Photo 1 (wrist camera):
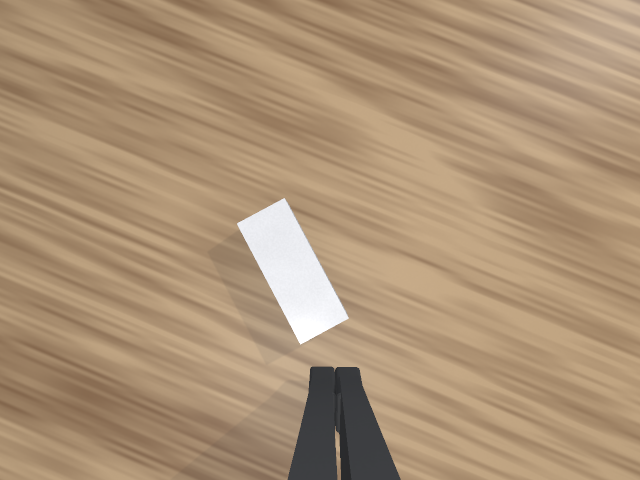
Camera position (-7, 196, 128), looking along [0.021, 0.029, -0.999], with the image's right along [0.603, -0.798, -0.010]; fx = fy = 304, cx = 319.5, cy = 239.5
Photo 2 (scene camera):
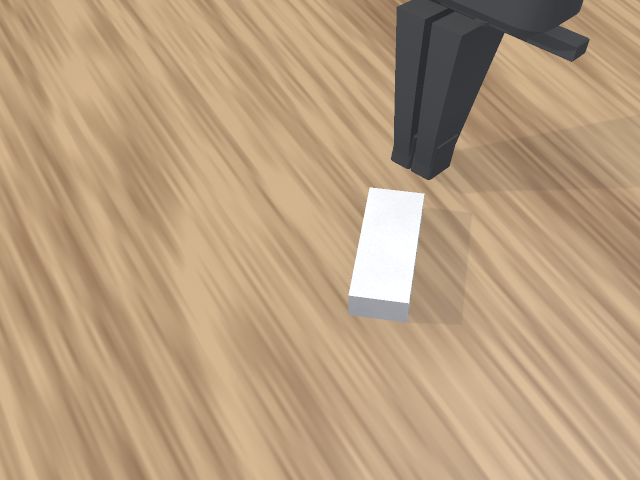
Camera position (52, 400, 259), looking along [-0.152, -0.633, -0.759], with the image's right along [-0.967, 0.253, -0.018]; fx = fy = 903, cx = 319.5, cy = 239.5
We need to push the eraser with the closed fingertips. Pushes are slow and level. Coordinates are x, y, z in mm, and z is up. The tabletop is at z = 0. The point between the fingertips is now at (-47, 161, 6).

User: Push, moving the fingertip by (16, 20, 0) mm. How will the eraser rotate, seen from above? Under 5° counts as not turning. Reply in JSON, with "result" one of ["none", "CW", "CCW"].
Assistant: {"result": "none"}
